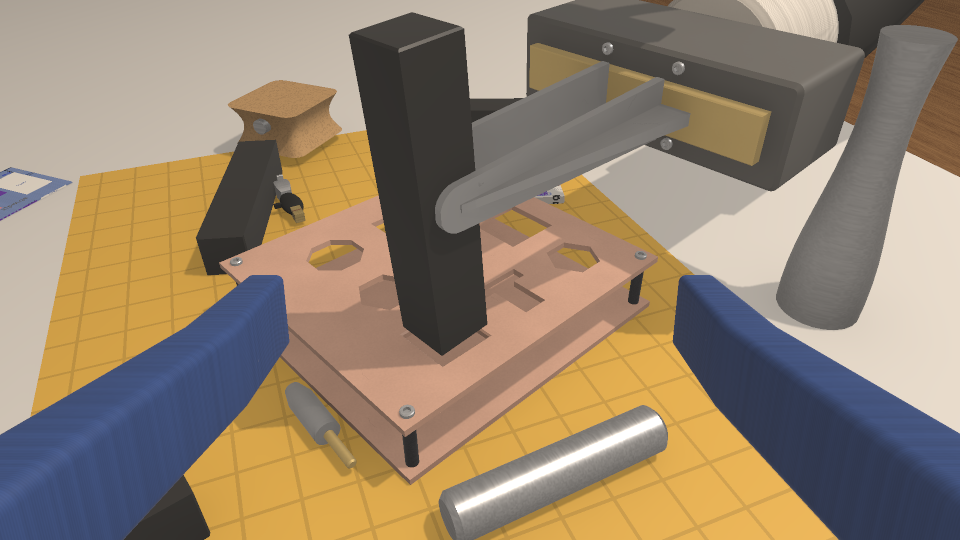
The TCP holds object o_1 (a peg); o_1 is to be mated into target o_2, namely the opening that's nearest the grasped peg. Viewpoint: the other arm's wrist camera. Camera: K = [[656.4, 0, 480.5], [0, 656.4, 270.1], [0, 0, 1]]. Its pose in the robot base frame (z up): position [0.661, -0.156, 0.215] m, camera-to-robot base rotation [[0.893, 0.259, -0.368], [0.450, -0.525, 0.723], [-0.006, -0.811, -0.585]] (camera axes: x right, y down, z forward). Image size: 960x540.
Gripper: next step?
Tilt the peg's rear end 3.5 deg right and 2.2 deg away from the camera, pivoting on its tip. Then guide it straight in.
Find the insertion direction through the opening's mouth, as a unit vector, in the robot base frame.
[0.00, 0.00, -1.00]
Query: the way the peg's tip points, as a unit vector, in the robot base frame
[0.03, 0.06, -1.00]
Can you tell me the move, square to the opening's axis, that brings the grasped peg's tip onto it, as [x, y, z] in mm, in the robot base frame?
[0.0, -0.1, 0.0]
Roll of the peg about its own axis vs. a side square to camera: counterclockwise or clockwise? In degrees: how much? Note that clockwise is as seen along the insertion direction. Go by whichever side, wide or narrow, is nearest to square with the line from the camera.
Counterclockwise, 35.7 deg
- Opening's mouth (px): (445, 334)
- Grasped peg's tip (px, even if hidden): (445, 326)
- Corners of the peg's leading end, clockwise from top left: (406, 327), (448, 300), (485, 325), (442, 355)
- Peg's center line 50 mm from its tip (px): (430, 216)
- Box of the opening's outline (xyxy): [402, 307, 489, 365]
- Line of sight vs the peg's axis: 47.3 deg
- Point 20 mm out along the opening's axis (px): (443, 293)
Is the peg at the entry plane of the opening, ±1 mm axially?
No
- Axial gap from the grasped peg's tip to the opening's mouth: 4 mm
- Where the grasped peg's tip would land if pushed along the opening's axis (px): (445, 334)
